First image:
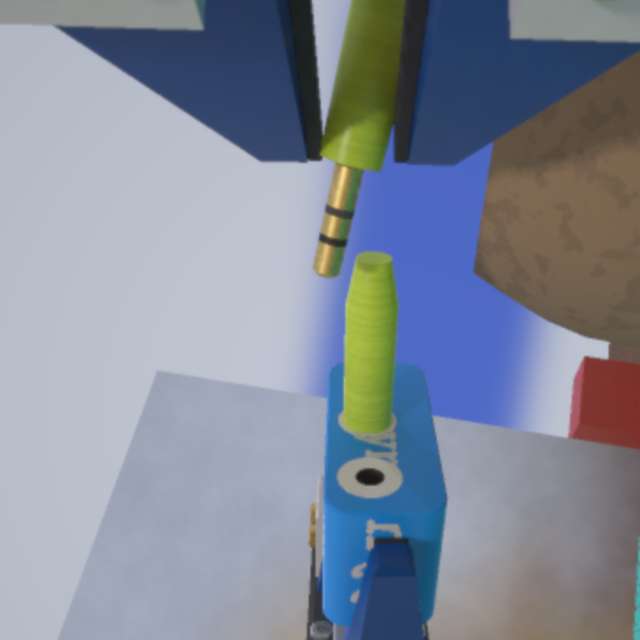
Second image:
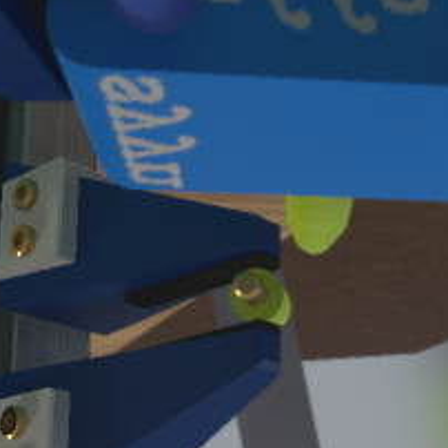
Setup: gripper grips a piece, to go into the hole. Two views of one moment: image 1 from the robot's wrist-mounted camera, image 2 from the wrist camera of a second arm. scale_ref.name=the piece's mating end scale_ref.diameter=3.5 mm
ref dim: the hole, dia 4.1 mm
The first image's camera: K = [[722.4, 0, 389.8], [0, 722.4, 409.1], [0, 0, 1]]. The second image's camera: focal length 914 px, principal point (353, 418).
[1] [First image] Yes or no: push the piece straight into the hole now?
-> No. Tilt the piece's tail end 11.9° left and 5.1° to the near side, pivoting on its tip. Shift the piece 6.6 mm right and 5.9 mm to the near side. Then push it straight in.
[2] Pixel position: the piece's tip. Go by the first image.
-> (325, 274)
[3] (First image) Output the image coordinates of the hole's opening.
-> (370, 477)
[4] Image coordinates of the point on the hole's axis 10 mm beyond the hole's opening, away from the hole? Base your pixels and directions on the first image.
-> (372, 416)
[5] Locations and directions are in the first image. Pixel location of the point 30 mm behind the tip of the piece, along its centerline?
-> (385, 10)
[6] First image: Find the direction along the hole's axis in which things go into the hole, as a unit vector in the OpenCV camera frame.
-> [-0.05, 0.84, 0.53]
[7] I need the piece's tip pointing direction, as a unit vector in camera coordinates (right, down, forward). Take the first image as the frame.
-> [-0.25, 0.86, 0.43]
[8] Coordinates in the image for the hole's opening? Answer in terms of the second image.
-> (180, 130)
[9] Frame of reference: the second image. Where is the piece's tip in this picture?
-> (246, 284)
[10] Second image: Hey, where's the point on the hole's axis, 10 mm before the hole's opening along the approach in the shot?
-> (188, 174)
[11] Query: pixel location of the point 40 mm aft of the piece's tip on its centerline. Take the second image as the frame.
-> (271, 310)
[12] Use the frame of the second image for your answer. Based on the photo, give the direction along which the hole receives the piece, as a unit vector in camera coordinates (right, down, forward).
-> [0.10, -0.17, -0.98]
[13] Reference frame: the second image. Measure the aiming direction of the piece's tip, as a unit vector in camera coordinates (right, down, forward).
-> [0.01, 0.04, -1.00]
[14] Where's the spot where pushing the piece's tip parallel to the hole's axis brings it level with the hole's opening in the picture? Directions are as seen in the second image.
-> (241, 195)
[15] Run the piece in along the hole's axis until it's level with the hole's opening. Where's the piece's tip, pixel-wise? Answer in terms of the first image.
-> (324, 451)
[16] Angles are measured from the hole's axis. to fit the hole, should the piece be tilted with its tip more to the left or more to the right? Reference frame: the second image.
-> right
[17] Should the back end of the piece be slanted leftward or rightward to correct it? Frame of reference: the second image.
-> It should be slanted leftward.
